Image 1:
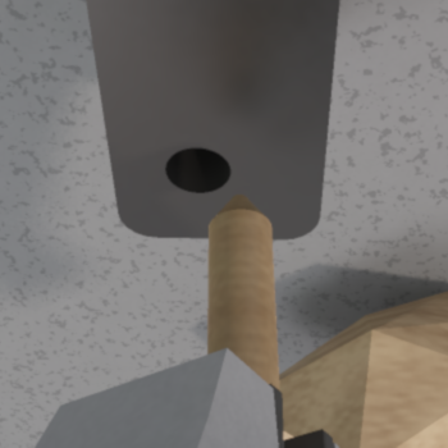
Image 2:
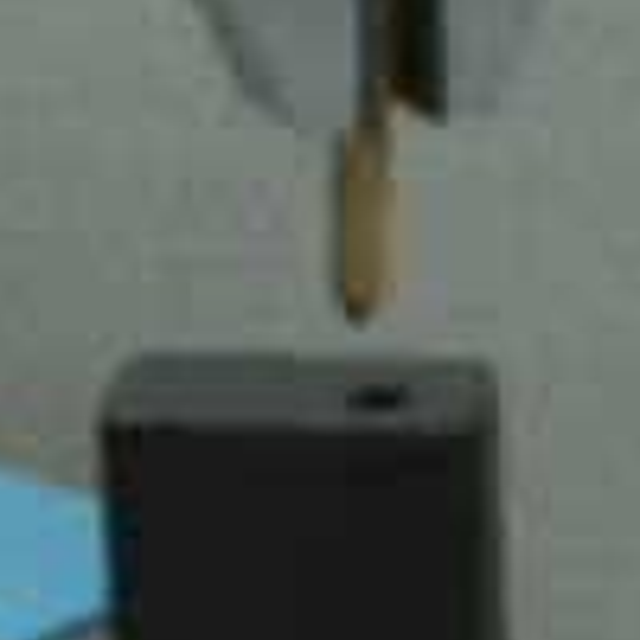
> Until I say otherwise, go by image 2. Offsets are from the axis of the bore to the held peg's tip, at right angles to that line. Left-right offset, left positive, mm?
1.9 mm

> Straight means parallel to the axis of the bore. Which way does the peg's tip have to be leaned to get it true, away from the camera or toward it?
Away

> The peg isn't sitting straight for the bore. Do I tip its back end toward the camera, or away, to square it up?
Toward

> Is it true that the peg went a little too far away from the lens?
Yes

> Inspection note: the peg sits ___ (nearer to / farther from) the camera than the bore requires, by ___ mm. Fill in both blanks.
Farther from, 4.9 mm

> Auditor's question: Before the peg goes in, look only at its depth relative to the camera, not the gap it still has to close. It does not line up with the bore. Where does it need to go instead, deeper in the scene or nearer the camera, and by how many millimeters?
Nearer the camera, 4.9 mm

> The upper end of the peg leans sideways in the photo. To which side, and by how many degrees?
Right, 4°
